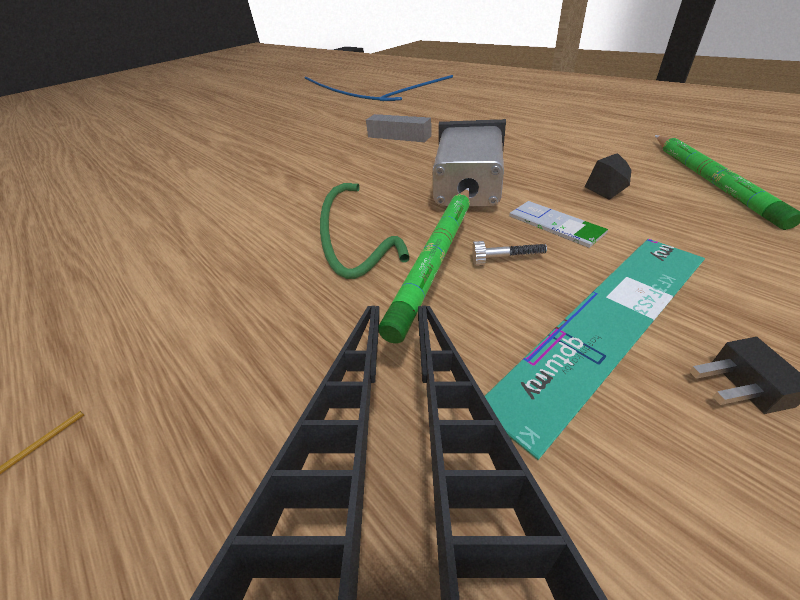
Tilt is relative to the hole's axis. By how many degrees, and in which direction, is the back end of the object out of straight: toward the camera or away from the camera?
3°, toward the camera

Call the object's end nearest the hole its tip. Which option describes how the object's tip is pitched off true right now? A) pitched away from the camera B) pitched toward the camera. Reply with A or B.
A

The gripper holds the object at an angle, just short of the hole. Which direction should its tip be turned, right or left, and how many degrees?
Left, 10 degrees

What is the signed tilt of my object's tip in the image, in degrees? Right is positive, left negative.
10°

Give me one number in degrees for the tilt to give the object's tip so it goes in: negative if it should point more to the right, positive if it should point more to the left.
+10°
